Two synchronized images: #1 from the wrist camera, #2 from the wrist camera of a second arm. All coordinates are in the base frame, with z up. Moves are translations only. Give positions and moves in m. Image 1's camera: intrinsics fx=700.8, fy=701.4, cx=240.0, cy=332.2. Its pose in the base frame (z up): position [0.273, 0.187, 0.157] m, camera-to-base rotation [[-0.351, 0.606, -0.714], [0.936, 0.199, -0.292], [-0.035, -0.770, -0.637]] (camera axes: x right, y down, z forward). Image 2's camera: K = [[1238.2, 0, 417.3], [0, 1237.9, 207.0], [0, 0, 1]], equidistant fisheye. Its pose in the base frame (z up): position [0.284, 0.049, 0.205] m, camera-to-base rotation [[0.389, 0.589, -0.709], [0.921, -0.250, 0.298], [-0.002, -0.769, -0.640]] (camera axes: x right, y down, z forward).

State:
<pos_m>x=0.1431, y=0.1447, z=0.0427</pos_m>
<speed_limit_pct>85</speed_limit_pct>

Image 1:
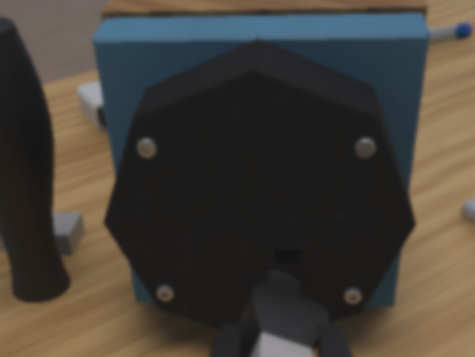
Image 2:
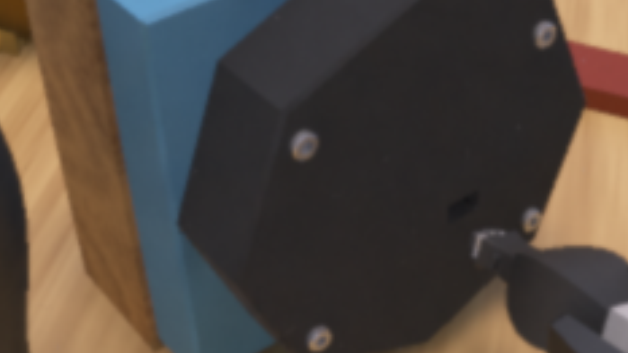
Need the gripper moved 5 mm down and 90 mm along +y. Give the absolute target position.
x=0.1431, y=0.2347, z=0.0377
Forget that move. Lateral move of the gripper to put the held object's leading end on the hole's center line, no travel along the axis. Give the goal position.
x=0.1425, y=0.1466, z=0.0451
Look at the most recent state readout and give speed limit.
85%
